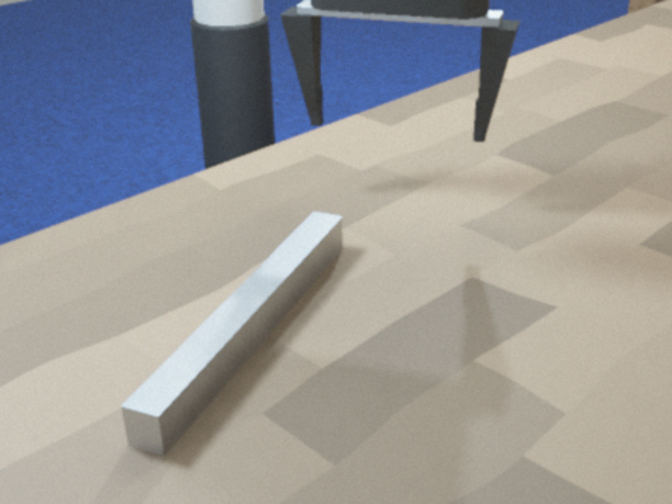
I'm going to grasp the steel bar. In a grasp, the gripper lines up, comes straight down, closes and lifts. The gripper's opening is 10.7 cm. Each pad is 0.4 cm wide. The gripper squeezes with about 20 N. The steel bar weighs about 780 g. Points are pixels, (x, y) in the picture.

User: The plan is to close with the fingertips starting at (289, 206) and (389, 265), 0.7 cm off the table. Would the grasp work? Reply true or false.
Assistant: false
